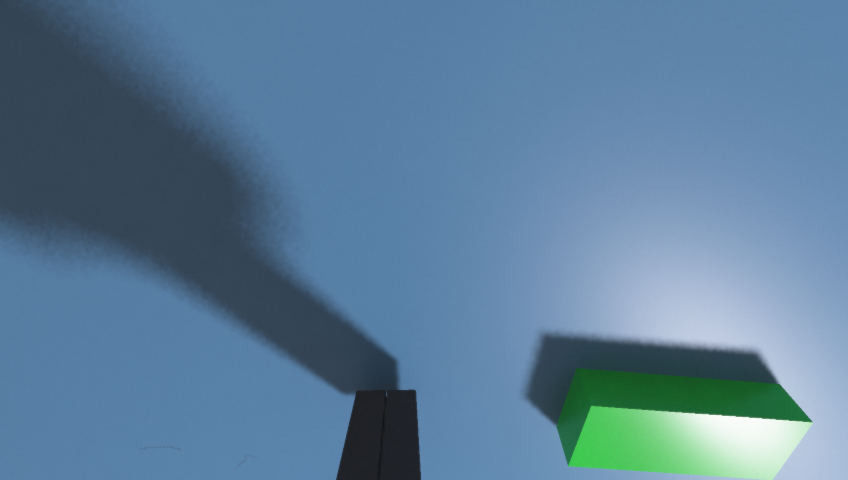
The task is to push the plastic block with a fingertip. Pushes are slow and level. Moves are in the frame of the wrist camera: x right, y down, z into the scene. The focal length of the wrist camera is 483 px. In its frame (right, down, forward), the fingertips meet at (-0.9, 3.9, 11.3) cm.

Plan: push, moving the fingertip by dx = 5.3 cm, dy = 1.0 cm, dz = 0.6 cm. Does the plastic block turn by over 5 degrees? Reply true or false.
true

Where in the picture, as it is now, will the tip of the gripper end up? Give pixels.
(606, 440)

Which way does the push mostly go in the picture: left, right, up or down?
right

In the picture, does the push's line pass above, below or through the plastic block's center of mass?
Below it

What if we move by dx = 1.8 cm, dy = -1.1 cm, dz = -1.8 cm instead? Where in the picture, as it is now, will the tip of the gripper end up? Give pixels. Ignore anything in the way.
(471, 383)
